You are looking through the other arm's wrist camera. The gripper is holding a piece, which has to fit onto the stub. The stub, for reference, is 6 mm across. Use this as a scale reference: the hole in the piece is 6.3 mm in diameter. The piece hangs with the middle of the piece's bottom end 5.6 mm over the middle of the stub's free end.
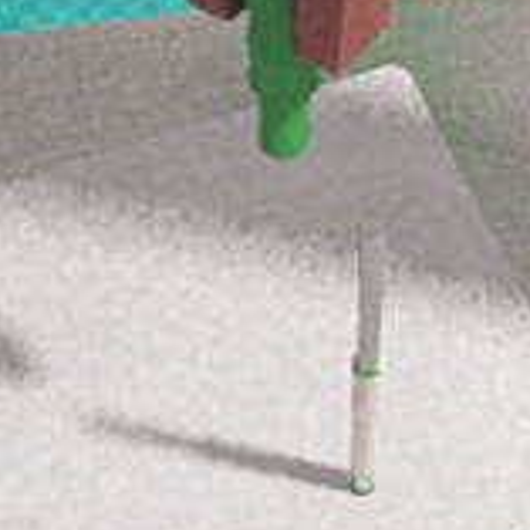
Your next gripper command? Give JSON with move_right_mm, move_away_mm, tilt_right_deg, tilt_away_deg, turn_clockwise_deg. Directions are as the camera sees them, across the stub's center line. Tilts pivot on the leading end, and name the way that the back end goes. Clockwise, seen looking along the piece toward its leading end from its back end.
{"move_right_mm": 18.1, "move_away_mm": -17.3, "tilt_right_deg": -3, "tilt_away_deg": -12, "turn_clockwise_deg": 0}
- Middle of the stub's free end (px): (373, 227)
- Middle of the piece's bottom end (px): (284, 143)
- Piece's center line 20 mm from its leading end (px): (284, 63)
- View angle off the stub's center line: 32.6°
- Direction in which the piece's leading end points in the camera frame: [-0.07, 0.56, 0.83]
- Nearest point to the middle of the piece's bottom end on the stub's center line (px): (373, 212)
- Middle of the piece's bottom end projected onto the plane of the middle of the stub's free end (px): (285, 159)
